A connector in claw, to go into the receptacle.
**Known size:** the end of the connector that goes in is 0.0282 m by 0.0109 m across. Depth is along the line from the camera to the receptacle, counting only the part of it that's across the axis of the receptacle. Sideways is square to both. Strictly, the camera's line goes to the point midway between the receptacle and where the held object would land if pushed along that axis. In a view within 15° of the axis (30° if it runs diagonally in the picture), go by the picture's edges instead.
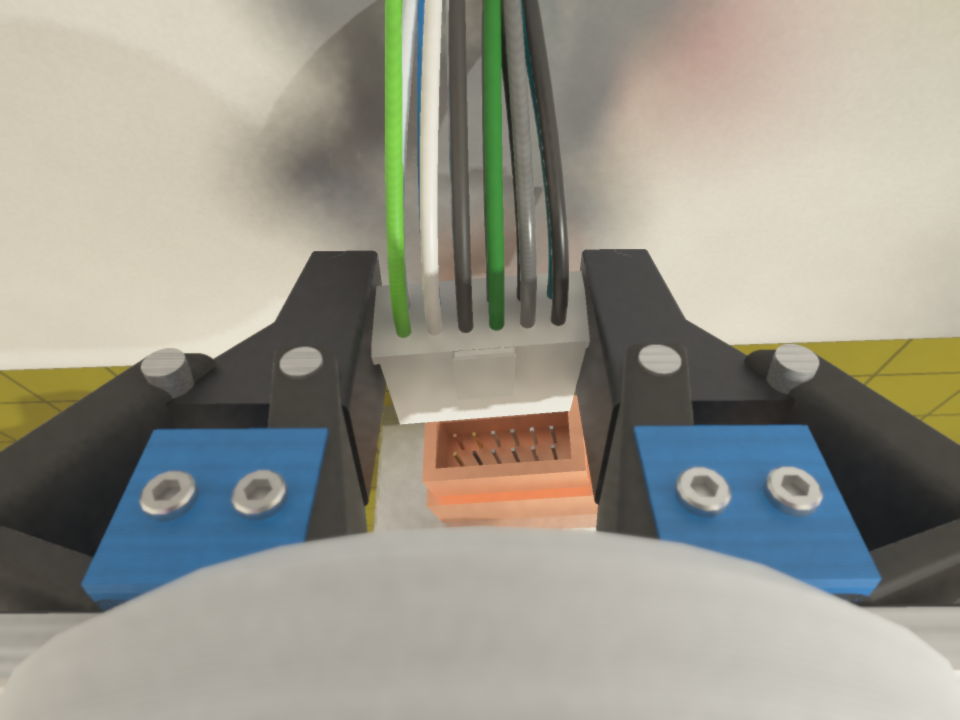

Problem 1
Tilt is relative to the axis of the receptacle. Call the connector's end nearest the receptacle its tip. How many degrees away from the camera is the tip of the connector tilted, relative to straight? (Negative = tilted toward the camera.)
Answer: 4°
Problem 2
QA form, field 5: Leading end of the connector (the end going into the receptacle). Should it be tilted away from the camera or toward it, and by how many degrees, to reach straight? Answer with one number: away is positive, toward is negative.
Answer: -4°
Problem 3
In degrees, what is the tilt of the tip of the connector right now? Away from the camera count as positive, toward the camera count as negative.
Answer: +4°
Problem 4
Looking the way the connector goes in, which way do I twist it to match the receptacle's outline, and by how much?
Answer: Clockwise, 4°
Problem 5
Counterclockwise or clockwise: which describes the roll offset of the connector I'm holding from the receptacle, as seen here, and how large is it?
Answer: Counterclockwise, 4°.
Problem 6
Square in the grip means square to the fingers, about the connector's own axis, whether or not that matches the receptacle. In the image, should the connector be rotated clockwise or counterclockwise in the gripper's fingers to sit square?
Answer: clockwise
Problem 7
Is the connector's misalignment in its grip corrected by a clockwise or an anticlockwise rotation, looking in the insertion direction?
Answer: Clockwise
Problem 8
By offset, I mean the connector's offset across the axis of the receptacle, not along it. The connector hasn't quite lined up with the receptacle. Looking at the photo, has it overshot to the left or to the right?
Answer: It has overshot to the right.
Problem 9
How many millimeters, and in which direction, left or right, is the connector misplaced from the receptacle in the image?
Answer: 0.6 mm, right
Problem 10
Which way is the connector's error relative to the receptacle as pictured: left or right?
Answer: Right
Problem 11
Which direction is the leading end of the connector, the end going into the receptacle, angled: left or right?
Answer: left
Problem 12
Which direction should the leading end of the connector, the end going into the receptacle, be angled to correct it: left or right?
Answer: right
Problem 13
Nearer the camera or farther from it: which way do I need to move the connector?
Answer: Farther from it.
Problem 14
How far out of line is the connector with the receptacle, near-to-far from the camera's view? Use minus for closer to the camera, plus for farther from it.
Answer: -3.1 mm
